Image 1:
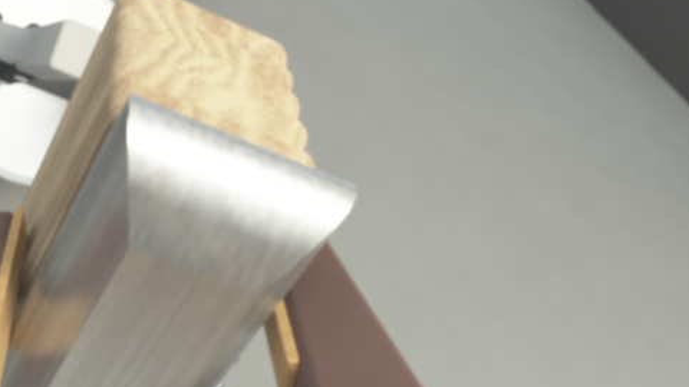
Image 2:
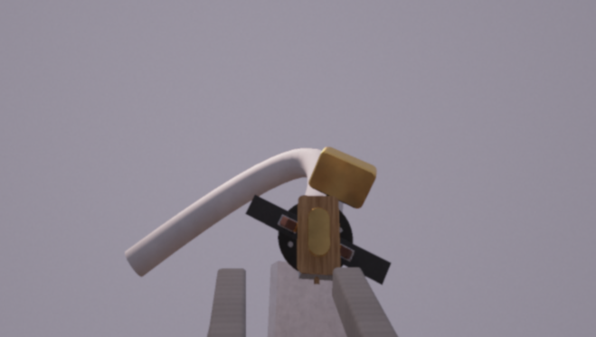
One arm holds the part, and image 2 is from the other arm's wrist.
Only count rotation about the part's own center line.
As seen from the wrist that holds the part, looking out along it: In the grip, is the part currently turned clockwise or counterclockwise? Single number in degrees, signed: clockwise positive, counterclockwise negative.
+24
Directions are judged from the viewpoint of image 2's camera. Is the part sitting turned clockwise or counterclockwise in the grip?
Counterclockwise
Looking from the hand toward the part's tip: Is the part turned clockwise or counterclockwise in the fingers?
Clockwise
